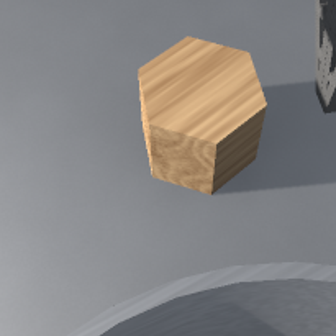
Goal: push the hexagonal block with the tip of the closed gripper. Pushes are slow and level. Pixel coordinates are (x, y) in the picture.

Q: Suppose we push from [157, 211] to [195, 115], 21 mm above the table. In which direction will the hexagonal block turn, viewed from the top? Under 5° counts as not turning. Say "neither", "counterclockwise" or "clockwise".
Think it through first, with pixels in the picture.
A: In the picture, it goes mostly up.
The center of mass is at [199, 116]. Projected to the push's height, it's at [200, 101].
The push's line passes through the center of mass.
Pushing up, through the center of mass, slides it with almost no turn.
Answer: neither
